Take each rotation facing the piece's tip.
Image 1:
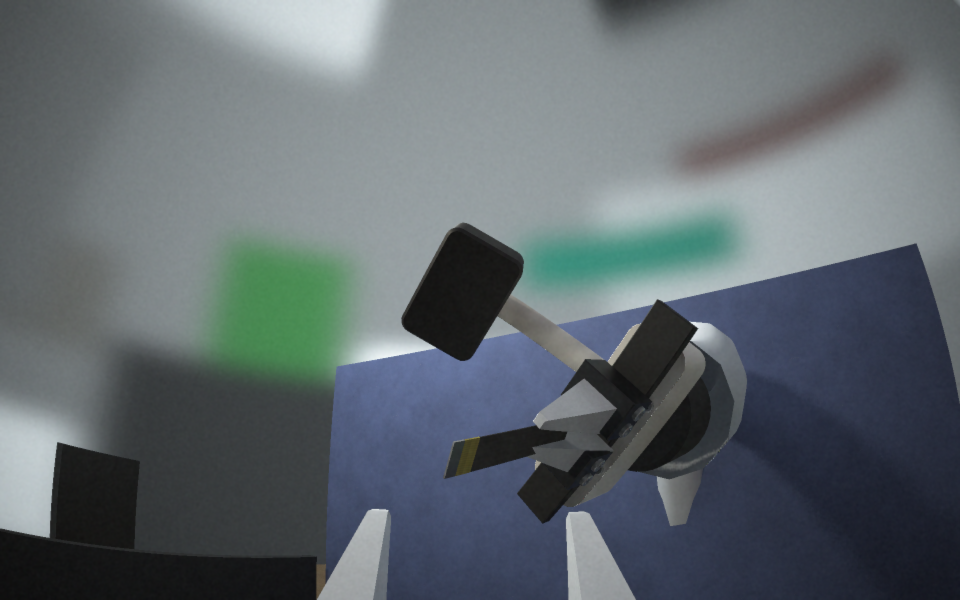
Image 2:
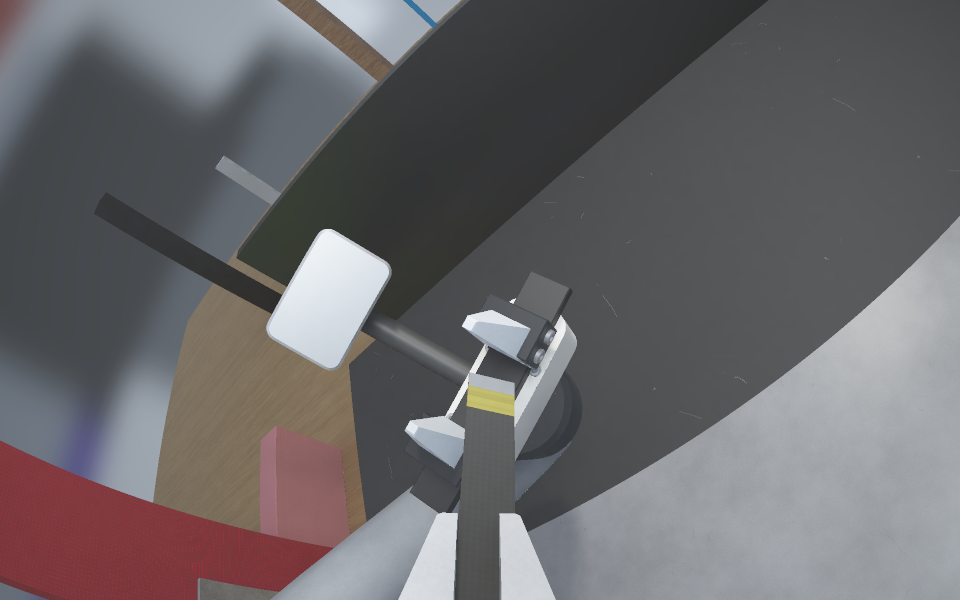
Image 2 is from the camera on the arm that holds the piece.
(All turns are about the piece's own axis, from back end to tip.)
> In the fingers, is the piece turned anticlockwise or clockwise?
anticlockwise
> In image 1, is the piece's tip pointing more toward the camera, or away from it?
toward
